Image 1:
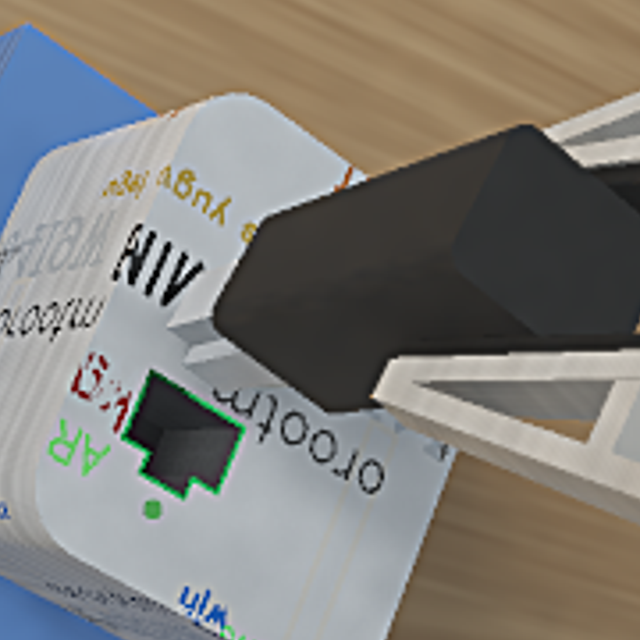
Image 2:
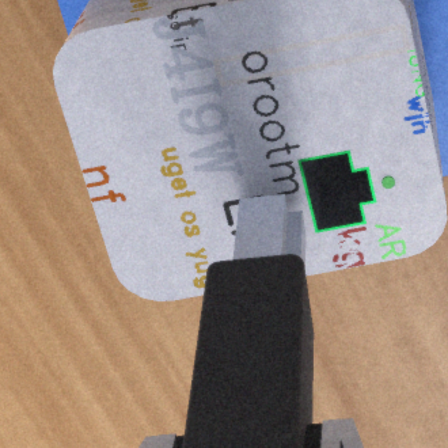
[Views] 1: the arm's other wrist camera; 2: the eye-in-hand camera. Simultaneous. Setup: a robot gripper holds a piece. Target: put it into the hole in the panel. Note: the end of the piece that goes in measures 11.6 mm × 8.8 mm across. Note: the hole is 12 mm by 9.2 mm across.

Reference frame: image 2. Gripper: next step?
Swing the piece's rear end 2.1° left and 6.7° towards the camera, pivoting on its leading end. Turn it 6.2° counterclockwise, as seen from its rear end. Move the piece 9 mm right and 5 mm towards the camera. Then slide it straight in.
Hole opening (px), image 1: [184, 432]
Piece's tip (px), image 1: [225, 333]
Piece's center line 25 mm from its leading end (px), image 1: [359, 301]
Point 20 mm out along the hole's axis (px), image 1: [303, 432]
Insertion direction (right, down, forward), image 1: [-0.50, 0.03, 0.87]
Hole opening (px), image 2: [332, 192]
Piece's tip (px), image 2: [267, 226]
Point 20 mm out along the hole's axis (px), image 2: [328, 273]
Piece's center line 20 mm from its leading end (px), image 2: [259, 328]
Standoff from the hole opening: 3 mm
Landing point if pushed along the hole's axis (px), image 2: [268, 214]
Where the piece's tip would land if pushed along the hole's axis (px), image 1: [209, 335]
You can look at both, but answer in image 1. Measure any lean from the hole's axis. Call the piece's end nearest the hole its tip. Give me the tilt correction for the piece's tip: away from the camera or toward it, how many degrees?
Toward the camera, 6.1°
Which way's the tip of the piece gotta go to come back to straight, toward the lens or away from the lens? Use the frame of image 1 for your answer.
Toward
